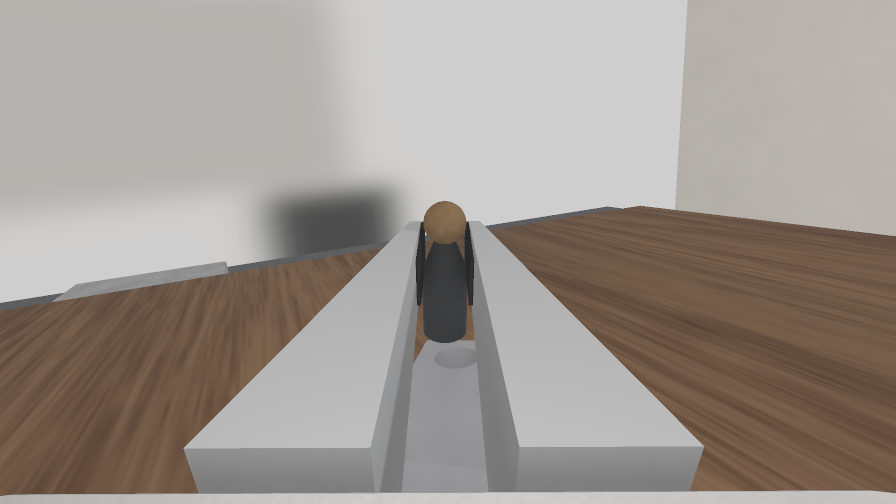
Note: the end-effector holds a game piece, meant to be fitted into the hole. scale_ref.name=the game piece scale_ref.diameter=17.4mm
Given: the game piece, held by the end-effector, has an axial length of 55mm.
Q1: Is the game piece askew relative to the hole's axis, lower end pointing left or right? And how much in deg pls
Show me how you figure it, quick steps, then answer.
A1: Lower end at [444, 331]
50 mm back along its center line: [444, 214]
If it were straight, that would be at [435, 209]
The difference has a component of 9.0 px right
At about 2.71 px/mm, that's 9.0 / 2.71 = 3.3 mm
Its tail end leans asin(3.3 / 50) = 4° that way, so its lower end points left
Answer: left, 4°
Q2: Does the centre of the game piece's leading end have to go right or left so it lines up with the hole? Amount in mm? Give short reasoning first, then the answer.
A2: Lower end at [444, 331], hole at [456, 357]
Gap along the axis ≈ 9.9 mm
Pushed straight in, it lands at [446, 353]
Its miss has a component of 9.6 px left
Scale that way ≈ 2.45 px/mm
Offset = 9.6 / 2.45 = 3.9 mm
Answer: right, 3.9 mm
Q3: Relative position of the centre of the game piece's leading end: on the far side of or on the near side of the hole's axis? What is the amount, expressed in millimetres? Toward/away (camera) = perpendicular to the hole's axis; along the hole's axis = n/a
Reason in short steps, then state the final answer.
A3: Lower end at [444, 331], hole at [456, 357]
Gap along the axis ≈ 9.9 mm
Pushed straight in, it lands at [446, 353]
Its miss has a component of 4.8 px to the far side
Scale that way ≈ 1.17 px/mm
Offset = 4.8 / 1.17 = 4.1 mm
Answer: far side, 4.1 mm
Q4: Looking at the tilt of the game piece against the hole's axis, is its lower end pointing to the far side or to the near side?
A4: far side
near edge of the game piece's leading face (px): [445, 343]
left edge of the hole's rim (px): [434, 359]
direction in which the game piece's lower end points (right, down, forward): [0.00, 0.91, 0.40]
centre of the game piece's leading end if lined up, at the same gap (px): [455, 334]
